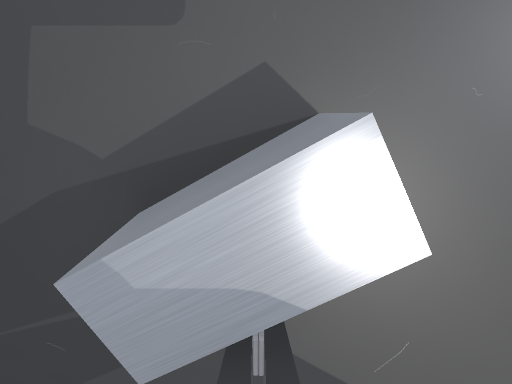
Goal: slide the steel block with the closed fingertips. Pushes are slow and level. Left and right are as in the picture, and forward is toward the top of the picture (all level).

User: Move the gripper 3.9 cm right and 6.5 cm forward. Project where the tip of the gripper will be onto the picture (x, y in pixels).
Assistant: [386, 138]

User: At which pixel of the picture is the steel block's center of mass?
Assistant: [243, 227]

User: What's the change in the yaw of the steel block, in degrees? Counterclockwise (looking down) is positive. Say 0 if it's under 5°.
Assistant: 24

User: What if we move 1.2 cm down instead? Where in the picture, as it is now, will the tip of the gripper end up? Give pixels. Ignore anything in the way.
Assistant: [258, 295]
